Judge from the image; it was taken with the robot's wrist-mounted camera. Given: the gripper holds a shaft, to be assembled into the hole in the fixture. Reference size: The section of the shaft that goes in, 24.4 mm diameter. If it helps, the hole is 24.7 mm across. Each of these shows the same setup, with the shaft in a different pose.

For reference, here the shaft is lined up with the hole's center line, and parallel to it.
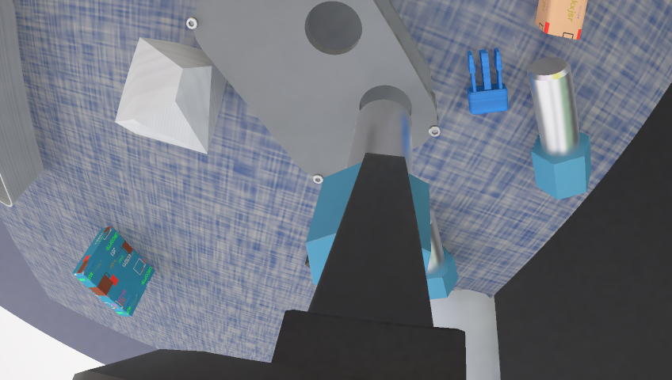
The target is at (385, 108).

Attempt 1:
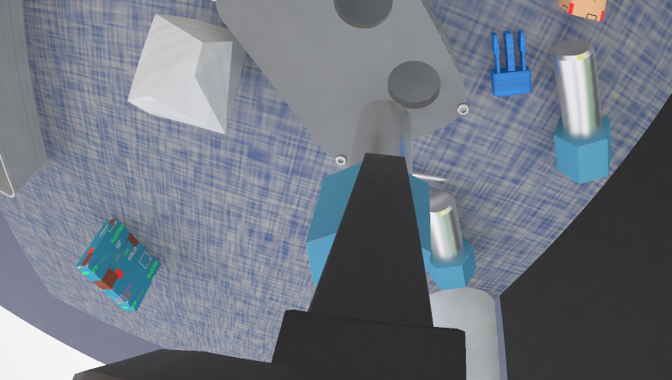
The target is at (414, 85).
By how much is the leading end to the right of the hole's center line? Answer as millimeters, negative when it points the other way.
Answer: -12.8
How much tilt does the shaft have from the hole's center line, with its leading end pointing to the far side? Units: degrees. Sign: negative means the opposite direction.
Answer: 0
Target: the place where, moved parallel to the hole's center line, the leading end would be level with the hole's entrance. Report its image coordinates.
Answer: (385, 105)
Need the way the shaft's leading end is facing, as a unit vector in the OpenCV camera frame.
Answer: [0.16, -0.66, 0.73]
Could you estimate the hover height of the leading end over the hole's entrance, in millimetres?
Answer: 14.6 mm

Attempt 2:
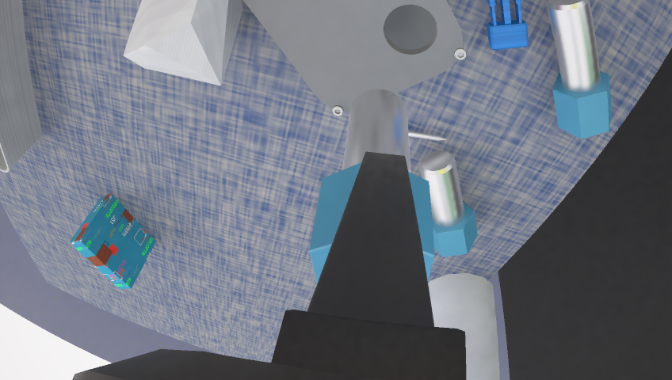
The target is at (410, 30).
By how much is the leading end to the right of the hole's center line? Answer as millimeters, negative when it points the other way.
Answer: -12.9
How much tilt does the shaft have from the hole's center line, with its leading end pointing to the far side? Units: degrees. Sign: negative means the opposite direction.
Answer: -4
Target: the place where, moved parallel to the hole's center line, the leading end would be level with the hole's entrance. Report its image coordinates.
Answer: (381, 83)
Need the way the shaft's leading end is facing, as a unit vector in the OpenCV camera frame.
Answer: [0.10, -0.72, 0.68]
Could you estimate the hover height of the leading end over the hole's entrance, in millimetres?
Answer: 27.1 mm

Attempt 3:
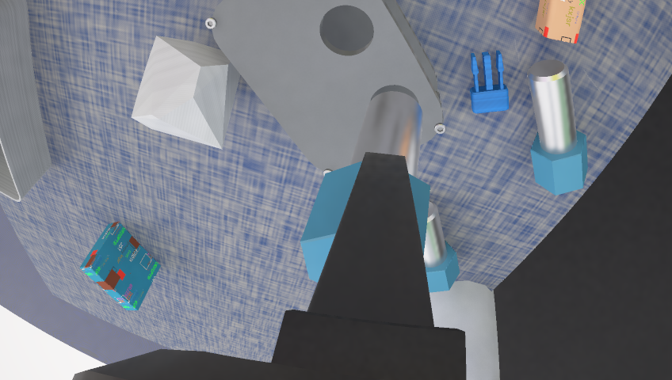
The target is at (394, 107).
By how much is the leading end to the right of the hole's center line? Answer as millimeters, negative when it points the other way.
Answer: 0.5
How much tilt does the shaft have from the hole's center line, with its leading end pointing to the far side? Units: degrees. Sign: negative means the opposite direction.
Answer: -4
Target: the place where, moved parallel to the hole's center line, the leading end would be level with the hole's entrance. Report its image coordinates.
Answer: (396, 90)
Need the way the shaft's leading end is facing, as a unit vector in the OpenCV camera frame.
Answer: [0.23, -0.70, 0.67]
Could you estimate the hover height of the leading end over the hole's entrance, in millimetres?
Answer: 22.2 mm

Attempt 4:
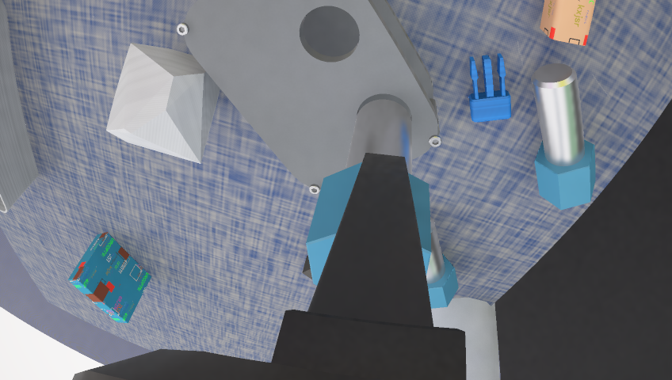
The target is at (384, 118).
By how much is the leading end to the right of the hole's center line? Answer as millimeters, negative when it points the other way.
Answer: 0.0
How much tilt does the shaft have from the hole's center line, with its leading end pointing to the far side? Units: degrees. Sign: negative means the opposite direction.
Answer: 0
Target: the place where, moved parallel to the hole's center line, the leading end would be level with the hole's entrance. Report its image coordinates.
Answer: (384, 118)
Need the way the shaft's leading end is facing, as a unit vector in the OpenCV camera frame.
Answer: [0.15, -0.66, 0.73]
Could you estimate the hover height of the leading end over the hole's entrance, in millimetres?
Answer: 2.9 mm
